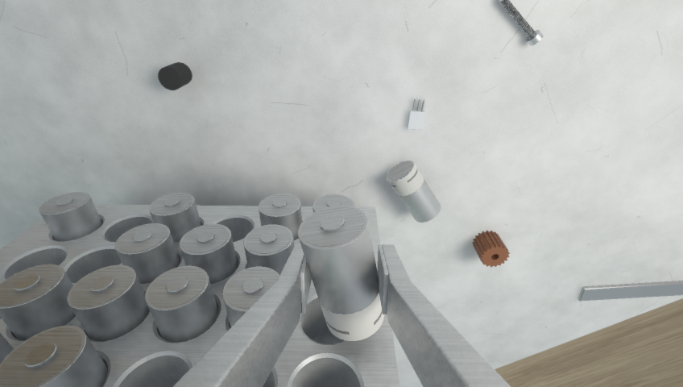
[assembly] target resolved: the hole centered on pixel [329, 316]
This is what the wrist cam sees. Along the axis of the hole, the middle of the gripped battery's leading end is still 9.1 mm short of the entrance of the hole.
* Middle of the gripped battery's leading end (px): (355, 314)
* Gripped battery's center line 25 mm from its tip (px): (344, 274)
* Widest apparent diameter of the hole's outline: 58 px
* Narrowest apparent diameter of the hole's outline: 49 px
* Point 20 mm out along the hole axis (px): (328, 286)
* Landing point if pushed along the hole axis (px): (354, 328)
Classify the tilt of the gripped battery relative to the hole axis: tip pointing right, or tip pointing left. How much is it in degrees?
Right, 11°
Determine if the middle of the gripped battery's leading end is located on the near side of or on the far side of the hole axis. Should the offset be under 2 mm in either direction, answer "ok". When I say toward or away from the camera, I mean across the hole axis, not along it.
Near side
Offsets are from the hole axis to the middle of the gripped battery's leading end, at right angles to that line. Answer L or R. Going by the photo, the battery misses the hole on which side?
R
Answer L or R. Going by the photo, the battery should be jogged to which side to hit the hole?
L
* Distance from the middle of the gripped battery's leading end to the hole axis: 1.33 cm
